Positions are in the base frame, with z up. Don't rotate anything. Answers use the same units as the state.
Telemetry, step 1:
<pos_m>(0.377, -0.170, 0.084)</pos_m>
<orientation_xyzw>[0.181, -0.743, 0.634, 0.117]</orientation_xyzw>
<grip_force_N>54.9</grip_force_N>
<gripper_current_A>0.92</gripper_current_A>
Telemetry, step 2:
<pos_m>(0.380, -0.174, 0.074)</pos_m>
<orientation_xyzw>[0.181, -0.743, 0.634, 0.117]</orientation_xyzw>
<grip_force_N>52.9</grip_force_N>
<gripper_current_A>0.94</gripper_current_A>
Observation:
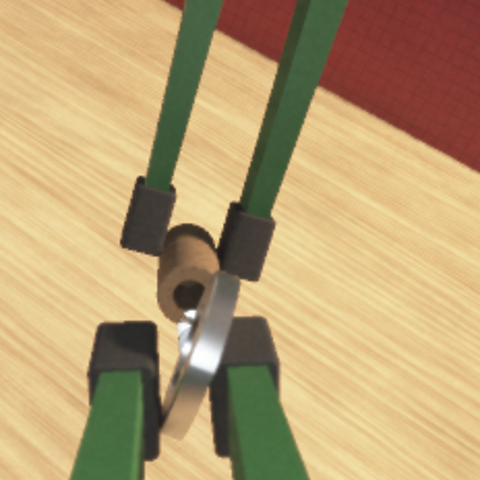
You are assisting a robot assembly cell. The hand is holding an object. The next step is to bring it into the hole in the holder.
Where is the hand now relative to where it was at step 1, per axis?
(0.003, -0.004, -0.010)
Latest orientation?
[0.181, -0.743, 0.634, 0.117]
